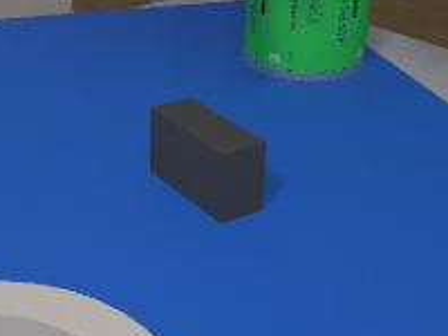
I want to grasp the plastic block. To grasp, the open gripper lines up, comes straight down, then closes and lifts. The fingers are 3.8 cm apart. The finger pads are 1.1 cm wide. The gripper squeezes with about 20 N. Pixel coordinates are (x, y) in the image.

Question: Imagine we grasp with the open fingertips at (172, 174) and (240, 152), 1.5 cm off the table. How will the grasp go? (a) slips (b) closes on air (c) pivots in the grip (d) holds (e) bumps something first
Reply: d
